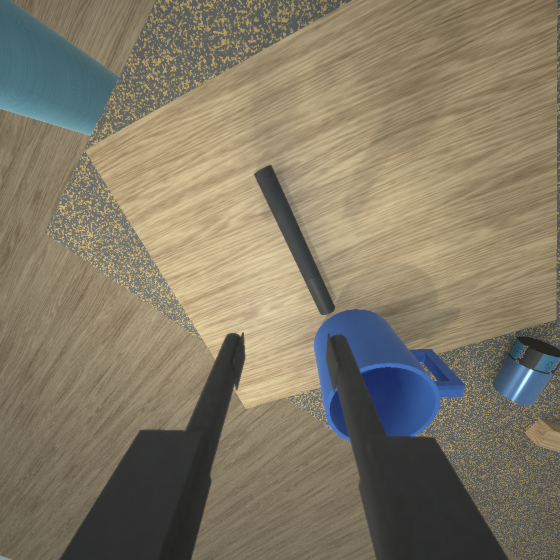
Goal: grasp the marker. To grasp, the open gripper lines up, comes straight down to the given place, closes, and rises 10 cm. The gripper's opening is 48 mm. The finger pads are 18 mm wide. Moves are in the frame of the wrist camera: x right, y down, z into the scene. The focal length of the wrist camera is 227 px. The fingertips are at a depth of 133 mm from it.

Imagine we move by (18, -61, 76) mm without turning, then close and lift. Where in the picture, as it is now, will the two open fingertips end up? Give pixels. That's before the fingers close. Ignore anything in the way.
(277, 255) and (329, 256)

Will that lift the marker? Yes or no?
Yes

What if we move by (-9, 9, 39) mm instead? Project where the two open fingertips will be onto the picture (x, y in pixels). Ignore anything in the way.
(240, 342) and (303, 343)

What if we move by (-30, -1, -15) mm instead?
(182, 352) and (274, 353)

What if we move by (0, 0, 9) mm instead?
(246, 341) and (323, 342)

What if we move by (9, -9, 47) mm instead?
(264, 317) and (325, 318)
